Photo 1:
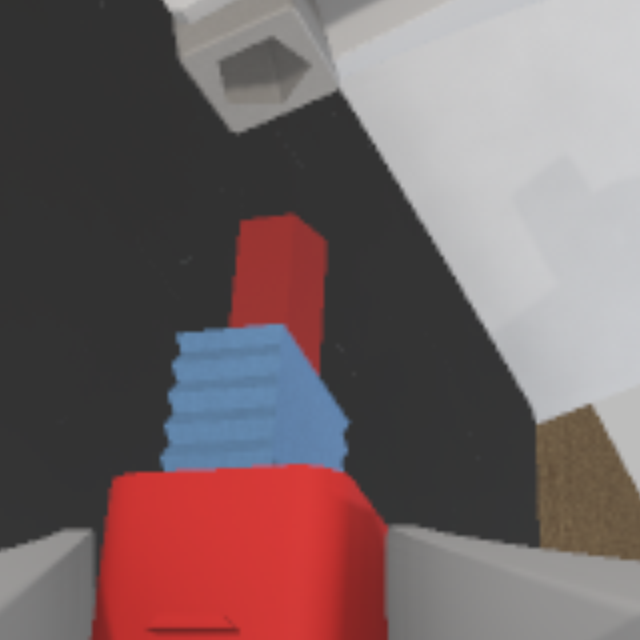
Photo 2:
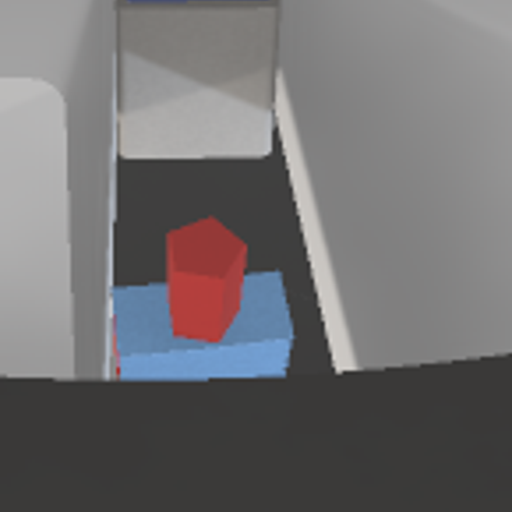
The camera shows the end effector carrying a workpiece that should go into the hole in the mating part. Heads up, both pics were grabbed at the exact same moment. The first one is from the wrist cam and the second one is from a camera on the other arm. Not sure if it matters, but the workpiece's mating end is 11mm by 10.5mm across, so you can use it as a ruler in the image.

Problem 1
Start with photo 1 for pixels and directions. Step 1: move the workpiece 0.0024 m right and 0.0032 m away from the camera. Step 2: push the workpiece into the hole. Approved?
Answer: No. That move goes the wrong way. Tilt the workpiece's tail end 14° right and 5° toward the camera, pivoting on its leading end. Roll it 5° counterclockwise, as seen from its tail end. Shift the workpiece 0.0024 m right and 0.0032 m toward the camera. Then push it straight in.
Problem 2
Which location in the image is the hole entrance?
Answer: [262, 74]
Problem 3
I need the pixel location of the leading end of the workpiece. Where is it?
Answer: [279, 236]
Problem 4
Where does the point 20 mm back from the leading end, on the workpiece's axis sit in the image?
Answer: [267, 384]
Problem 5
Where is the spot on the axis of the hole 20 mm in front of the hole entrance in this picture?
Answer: [287, 183]
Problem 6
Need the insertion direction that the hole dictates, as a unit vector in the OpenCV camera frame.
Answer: [-0.14, -0.77, 0.62]
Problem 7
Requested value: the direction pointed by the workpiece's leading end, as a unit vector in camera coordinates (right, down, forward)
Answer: [0.09, -0.85, 0.52]
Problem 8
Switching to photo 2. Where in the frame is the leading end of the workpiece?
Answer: [205, 248]
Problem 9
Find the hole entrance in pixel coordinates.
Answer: [191, 117]
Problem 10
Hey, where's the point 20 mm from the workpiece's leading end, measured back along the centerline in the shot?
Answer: [201, 314]
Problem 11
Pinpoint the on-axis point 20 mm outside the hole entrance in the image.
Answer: [189, 235]
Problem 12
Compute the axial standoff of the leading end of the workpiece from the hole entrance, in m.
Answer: 0.0254
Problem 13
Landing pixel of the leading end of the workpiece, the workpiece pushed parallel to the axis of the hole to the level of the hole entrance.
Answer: [210, 102]
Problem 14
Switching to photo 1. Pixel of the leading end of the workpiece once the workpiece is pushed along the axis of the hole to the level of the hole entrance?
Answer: [249, 94]
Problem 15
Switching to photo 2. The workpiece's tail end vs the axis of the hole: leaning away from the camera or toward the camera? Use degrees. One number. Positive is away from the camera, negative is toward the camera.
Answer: +15
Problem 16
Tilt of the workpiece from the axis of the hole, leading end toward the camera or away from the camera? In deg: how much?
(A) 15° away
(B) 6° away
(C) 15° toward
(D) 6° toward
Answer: C
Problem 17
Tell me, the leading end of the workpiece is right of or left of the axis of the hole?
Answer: Right
